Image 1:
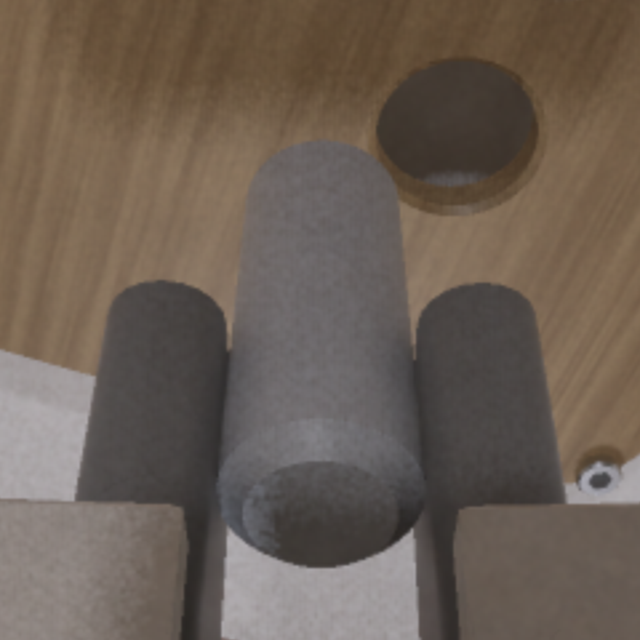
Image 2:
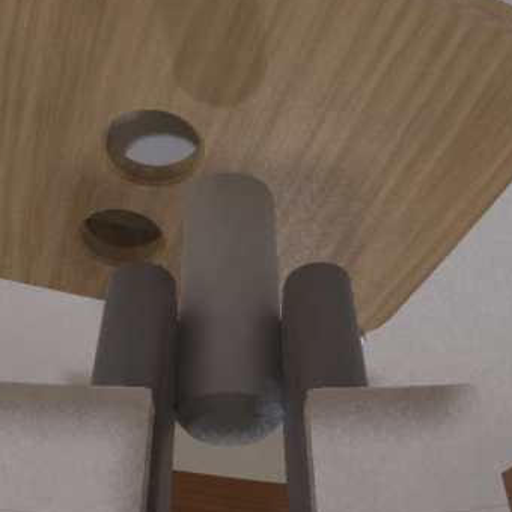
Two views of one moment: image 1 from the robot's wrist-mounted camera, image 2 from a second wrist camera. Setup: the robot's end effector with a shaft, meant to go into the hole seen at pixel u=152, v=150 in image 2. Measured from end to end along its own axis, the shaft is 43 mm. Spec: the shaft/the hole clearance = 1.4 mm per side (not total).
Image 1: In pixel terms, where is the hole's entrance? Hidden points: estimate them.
[458, 139]

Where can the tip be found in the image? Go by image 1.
[322, 197]

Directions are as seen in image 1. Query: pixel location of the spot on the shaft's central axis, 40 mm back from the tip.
[320, 487]

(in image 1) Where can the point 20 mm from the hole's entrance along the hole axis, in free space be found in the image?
[478, 241]

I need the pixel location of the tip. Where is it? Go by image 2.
[230, 195]

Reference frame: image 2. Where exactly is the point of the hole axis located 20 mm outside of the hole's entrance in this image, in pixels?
[141, 233]

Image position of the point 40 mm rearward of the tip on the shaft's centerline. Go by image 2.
[229, 411]

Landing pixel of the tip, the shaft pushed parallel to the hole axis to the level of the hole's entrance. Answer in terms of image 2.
[231, 149]

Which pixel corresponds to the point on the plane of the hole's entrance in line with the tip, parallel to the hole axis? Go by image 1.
[322, 140]

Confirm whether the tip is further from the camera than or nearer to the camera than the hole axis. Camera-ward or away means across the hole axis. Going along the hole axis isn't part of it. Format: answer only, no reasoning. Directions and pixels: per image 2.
Nearer

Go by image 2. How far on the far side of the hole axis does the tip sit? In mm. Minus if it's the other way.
-1.6

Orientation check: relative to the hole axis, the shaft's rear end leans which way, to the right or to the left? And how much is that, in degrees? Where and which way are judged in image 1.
0.0°

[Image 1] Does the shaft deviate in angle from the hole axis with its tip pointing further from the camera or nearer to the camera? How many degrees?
Nearer, 0.1°
